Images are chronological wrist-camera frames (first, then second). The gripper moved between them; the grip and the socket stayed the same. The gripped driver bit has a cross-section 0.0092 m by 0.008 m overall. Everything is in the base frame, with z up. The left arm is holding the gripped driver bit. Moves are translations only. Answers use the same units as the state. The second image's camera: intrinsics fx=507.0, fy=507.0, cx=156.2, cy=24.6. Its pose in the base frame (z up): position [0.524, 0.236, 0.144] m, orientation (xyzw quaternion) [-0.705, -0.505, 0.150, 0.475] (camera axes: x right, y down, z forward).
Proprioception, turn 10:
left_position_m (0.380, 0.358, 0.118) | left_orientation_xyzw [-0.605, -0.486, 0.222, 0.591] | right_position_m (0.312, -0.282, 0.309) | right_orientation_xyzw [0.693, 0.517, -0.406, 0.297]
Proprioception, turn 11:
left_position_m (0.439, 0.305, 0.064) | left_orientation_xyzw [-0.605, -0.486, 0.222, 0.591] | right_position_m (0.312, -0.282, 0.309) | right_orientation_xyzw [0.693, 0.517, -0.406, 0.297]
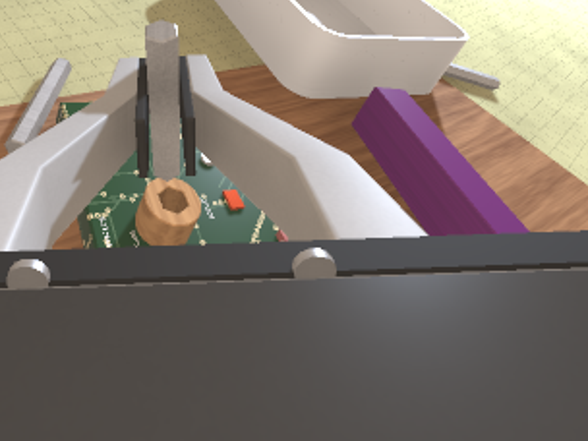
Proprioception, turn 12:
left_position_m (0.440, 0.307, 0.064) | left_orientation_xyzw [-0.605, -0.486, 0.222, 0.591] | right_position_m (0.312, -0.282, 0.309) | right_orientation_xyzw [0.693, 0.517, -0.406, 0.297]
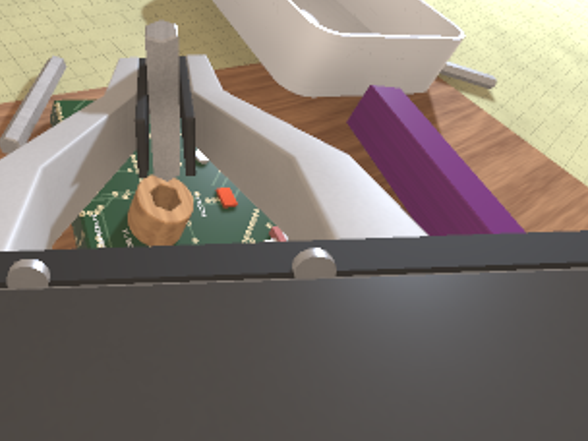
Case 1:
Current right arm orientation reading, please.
[0.693, 0.517, -0.406, 0.297]

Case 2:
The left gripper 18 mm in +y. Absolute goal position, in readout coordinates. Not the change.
(0.440, 0.325, 0.064)
